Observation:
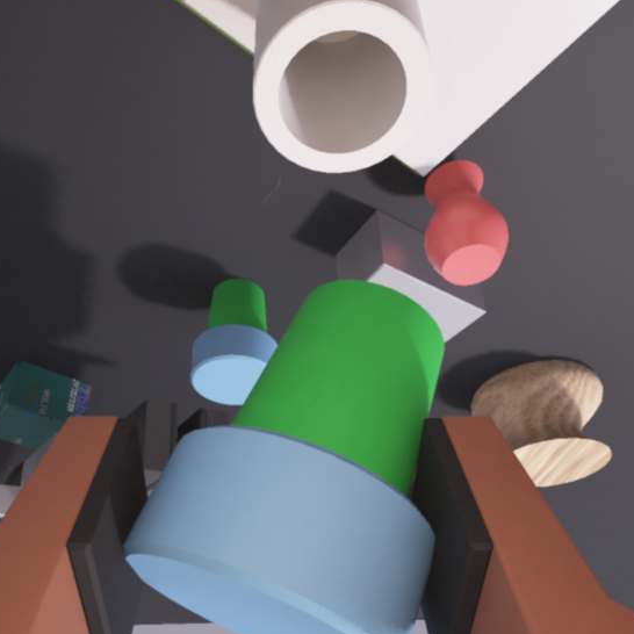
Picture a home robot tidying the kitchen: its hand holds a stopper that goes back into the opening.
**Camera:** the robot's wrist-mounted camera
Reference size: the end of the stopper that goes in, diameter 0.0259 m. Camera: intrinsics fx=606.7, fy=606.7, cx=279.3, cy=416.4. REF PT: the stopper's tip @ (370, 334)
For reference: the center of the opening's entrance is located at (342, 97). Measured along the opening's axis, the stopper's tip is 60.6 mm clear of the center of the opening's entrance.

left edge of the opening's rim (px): (279, 108)
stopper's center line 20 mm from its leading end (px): (326, 441)
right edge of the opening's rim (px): (407, 86)
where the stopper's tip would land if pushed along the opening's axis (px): (347, 100)

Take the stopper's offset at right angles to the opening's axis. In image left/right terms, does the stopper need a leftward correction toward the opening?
Yes

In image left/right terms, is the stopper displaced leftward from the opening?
No

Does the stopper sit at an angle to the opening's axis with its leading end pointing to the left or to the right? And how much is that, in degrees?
22° right
